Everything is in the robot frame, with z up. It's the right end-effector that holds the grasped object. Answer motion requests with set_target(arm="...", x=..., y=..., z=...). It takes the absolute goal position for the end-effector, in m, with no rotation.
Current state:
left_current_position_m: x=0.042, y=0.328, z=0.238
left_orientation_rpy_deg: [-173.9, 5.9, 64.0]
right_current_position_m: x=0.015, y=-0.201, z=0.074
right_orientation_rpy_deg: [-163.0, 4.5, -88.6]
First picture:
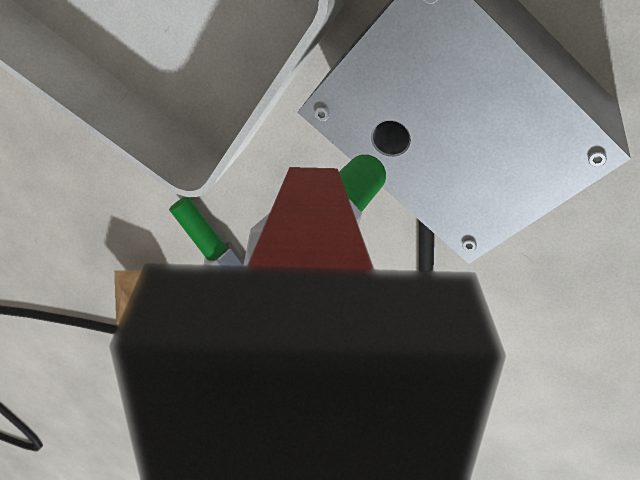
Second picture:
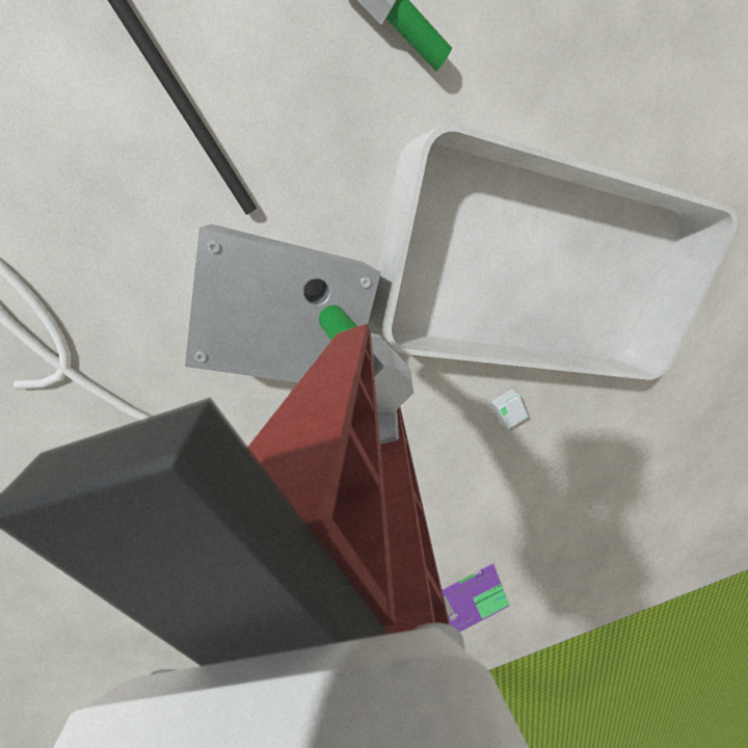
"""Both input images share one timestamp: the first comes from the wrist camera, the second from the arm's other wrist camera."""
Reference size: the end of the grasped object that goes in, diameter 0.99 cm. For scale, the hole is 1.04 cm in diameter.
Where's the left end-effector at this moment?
x=0.042, y=0.328, z=0.238

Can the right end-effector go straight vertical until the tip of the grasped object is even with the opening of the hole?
set_target(arm="right", x=0.015, y=-0.201, z=0.046)

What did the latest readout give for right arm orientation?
[-163.0, 4.5, -88.6]

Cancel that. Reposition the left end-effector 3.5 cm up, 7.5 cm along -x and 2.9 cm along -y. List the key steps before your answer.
Now at x=0.042, y=0.328, z=0.238
Move by x=-0.075, y=-0.029, z=0.035
x: 0.042 - 0.075 = -0.033
y: 0.328 - 0.029 = 0.299
z: 0.238 + 0.035 = 0.273
=> set_target(arm="left", x=-0.033, y=0.299, z=0.273)
